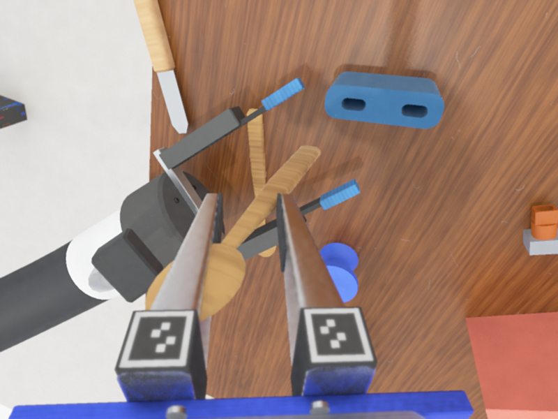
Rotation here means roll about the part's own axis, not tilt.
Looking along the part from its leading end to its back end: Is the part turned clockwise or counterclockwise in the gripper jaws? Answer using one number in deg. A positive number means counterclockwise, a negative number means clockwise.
0
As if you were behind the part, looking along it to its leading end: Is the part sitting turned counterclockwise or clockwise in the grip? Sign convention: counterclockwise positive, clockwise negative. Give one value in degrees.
0
